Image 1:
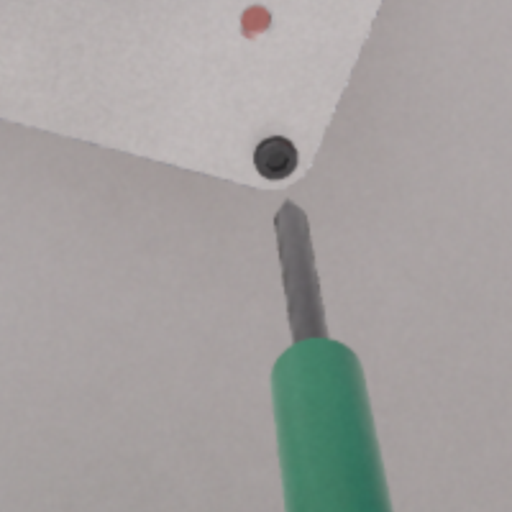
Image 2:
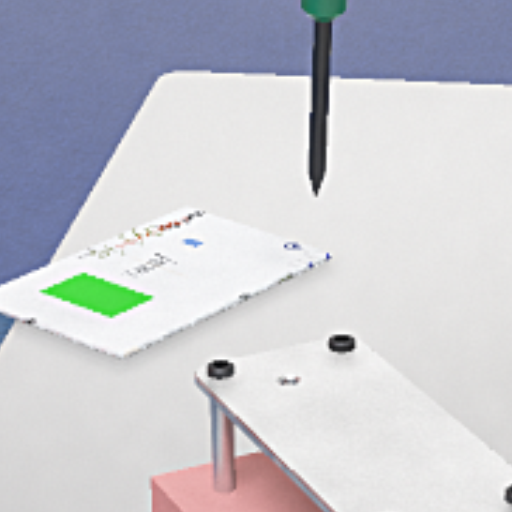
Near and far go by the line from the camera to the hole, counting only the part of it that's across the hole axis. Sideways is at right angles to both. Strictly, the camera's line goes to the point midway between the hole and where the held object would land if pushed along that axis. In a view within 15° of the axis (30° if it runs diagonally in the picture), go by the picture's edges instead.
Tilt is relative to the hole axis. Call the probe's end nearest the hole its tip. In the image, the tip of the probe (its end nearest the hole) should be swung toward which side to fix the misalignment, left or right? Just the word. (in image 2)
right
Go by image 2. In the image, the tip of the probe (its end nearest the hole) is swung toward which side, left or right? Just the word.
left
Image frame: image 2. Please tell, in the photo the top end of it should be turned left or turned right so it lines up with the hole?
left
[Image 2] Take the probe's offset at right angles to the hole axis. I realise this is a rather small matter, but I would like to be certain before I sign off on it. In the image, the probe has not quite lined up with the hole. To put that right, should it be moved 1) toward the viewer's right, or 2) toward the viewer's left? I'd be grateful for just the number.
2
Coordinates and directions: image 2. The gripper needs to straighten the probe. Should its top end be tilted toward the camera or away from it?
away
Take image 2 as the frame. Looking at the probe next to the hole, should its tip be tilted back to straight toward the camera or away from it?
Its tip should be tilted back toward the camera.
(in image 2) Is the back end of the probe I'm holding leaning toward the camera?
Yes.
